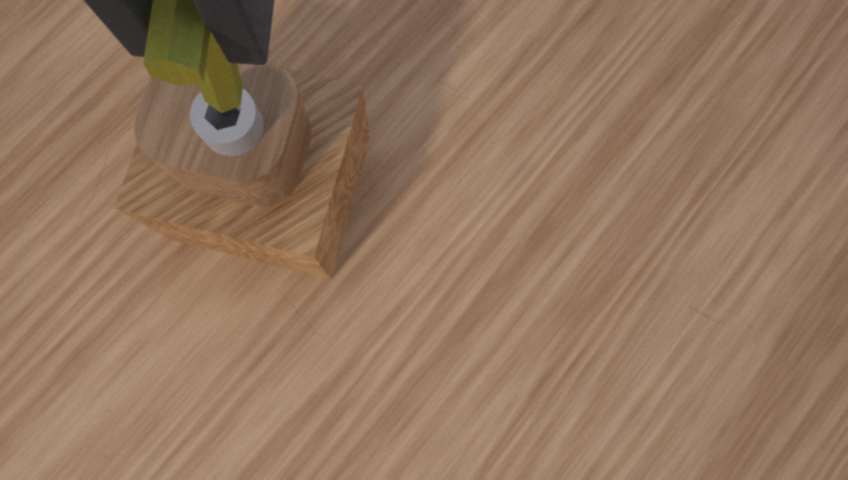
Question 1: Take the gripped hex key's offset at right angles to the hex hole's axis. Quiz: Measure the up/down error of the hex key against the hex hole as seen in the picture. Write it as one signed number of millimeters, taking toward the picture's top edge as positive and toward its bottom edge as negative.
-1 mm
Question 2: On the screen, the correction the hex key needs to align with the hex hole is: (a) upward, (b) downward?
(a) upward
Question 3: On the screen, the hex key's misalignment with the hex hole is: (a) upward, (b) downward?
(b) downward
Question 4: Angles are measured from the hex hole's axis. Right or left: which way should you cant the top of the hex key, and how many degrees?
Left, 9 degrees
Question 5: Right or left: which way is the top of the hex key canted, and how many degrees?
Right, 9 degrees
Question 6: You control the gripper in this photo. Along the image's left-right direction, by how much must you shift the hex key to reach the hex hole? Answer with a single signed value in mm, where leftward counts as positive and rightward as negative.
+4 mm
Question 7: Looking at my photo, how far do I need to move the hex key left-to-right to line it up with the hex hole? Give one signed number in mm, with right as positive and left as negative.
-4 mm
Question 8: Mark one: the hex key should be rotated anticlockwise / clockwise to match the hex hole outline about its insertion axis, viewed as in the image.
clockwise
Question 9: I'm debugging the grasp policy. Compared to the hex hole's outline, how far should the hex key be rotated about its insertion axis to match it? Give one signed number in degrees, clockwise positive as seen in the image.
10°
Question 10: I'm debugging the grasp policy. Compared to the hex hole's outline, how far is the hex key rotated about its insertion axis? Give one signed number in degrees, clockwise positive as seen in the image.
-10°
